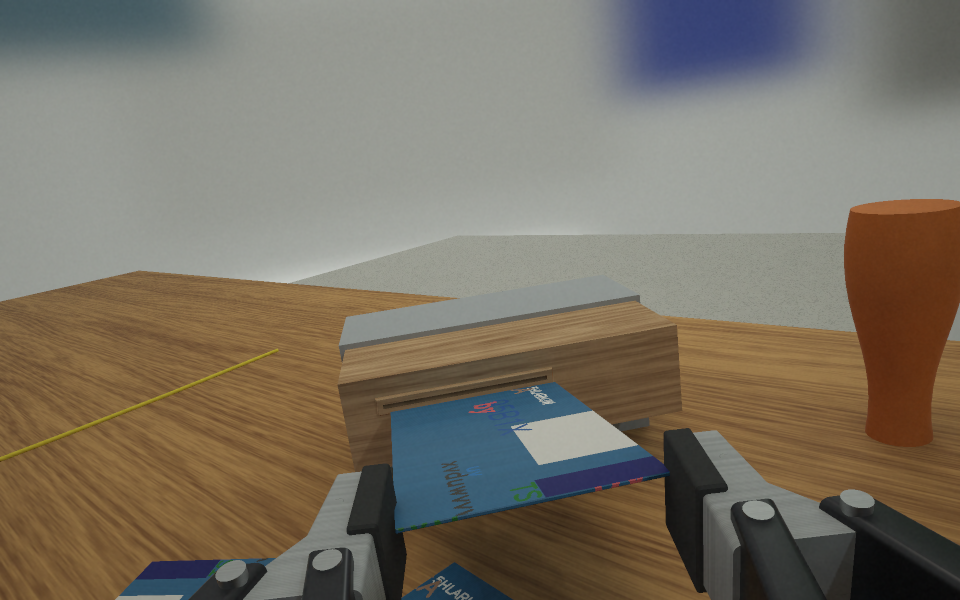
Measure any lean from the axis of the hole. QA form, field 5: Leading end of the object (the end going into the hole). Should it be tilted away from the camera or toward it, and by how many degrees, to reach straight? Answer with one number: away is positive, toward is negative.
-8°
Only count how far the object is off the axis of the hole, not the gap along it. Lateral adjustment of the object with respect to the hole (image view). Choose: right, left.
Left
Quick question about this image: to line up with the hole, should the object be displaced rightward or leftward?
It should be displaced leftward.
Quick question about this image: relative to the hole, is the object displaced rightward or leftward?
It's displaced rightward.
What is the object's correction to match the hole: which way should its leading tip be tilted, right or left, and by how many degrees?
Right, 3 degrees
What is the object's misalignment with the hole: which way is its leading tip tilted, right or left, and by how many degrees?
Left, 3 degrees
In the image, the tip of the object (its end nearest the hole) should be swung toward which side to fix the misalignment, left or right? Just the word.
right
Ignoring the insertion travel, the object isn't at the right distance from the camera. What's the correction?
Bring it closer to the camera.
